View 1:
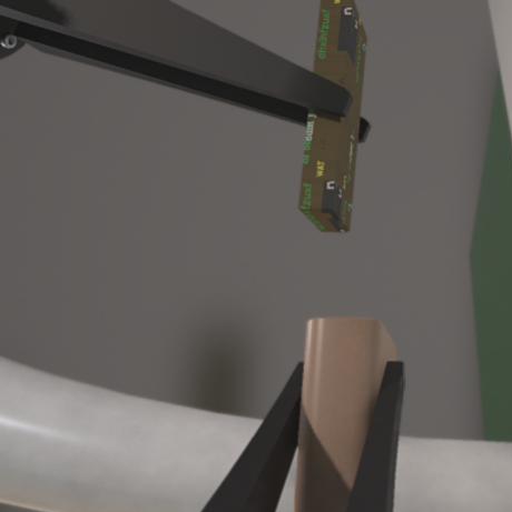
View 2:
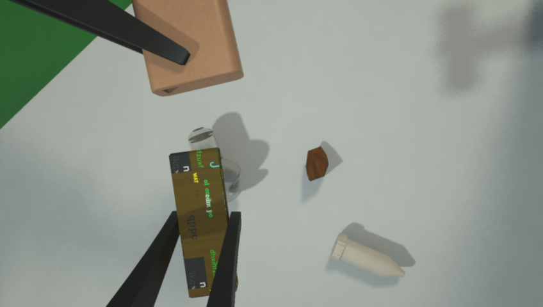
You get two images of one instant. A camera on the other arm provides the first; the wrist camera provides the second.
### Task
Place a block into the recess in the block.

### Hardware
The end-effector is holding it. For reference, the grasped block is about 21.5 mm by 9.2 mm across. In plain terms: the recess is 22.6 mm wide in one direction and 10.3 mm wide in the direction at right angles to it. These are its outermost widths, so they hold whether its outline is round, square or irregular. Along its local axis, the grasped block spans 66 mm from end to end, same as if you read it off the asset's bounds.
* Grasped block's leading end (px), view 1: [325, 223]
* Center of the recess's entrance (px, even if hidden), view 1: [349, 331]
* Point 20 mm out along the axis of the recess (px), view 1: [353, 260]
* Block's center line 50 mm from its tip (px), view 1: [341, 62]
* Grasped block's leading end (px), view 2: [194, 150]
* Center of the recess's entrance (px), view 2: [188, 86]
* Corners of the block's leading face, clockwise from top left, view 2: [170, 153], [175, 152], [217, 147], [214, 147]
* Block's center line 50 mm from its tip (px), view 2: [209, 258]
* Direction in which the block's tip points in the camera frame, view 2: [-0.13, -0.99, -0.04]
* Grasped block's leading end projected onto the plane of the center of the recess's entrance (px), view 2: [180, 84]
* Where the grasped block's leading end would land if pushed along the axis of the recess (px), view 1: [317, 329]
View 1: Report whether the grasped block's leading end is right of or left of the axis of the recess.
Left
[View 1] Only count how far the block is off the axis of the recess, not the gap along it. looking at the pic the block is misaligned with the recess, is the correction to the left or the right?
to the right
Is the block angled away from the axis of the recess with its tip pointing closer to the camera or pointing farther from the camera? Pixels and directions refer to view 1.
Farther
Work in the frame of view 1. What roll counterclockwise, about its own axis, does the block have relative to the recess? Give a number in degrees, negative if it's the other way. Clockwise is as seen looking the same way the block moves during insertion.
-2
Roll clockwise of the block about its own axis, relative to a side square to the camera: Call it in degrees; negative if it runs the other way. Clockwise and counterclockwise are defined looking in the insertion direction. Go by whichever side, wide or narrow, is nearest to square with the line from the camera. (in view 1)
16
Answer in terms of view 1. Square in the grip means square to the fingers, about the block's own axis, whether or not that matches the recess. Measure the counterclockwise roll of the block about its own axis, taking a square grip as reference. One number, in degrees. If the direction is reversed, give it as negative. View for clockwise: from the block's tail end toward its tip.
-1
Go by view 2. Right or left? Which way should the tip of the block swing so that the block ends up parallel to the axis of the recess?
Left
